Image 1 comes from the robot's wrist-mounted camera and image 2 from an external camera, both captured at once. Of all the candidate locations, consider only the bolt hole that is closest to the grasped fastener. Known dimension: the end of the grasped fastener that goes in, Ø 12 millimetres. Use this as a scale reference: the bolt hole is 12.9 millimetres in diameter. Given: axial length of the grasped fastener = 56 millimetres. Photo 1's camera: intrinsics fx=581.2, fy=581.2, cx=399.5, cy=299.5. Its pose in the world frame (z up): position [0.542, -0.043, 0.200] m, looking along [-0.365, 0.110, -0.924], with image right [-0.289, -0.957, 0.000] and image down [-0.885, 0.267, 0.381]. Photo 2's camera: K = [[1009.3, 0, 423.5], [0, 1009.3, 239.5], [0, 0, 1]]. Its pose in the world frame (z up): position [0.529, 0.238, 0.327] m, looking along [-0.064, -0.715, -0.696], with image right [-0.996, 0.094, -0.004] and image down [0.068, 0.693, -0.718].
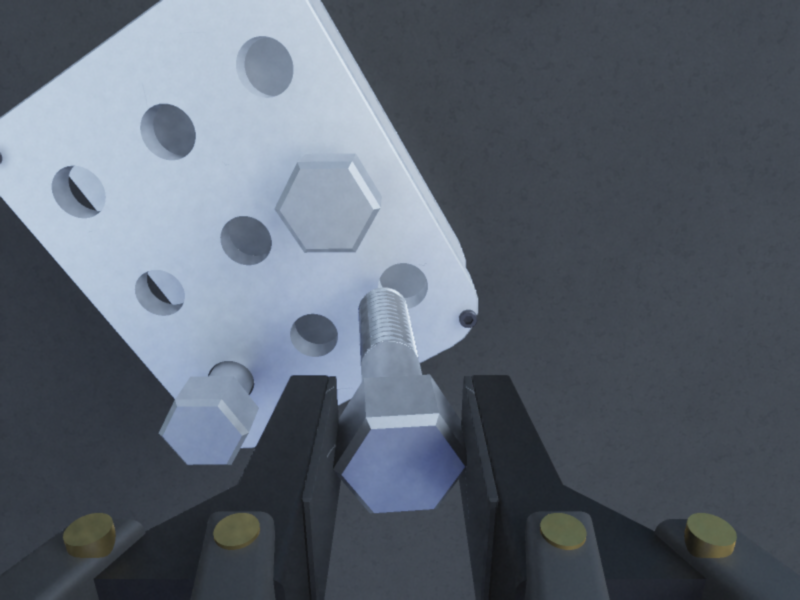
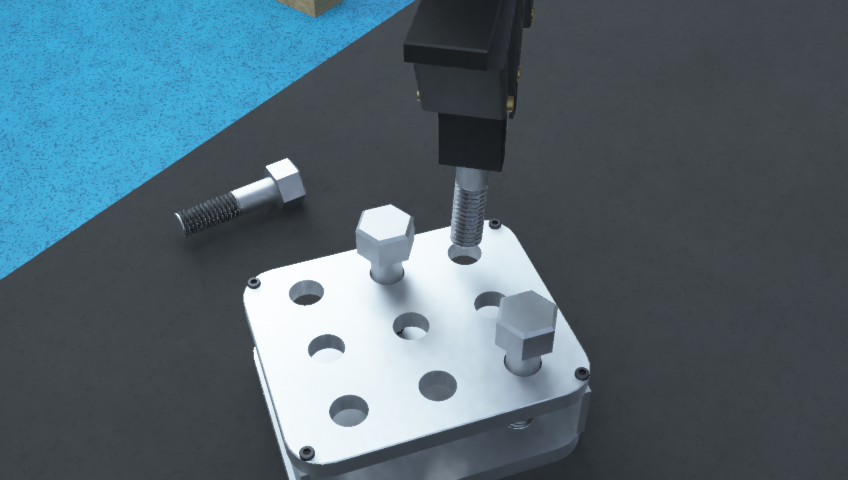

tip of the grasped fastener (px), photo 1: [382, 308]
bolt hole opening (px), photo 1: [403, 286]
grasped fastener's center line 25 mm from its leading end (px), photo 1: [389, 363]
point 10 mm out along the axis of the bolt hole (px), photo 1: [403, 301]
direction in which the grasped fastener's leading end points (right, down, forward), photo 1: [-0.08, -0.42, 0.90]
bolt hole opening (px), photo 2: [464, 252]
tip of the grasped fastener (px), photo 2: [465, 238]
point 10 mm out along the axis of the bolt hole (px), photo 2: [465, 233]
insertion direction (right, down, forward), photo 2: [0.00, 0.72, 0.70]
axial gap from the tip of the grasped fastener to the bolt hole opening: 12.2 mm
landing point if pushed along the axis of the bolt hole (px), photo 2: [465, 262]
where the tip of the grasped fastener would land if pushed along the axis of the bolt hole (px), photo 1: [384, 290]

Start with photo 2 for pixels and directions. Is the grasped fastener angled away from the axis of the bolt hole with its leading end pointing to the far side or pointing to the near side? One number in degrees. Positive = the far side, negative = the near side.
-4

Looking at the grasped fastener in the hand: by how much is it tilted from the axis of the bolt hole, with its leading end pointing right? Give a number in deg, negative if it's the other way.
-3

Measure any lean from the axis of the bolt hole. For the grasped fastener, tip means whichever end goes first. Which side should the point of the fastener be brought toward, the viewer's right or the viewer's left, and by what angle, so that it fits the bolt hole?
The viewer's right, 3°

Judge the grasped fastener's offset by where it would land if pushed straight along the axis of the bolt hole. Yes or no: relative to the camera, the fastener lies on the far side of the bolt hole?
No

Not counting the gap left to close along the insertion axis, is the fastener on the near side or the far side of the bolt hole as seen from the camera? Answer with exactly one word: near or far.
near

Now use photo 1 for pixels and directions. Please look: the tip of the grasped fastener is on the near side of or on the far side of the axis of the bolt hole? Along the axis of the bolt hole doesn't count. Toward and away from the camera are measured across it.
far side

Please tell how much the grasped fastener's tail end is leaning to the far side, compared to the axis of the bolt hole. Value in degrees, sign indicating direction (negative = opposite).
+3

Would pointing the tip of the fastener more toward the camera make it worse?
Yes
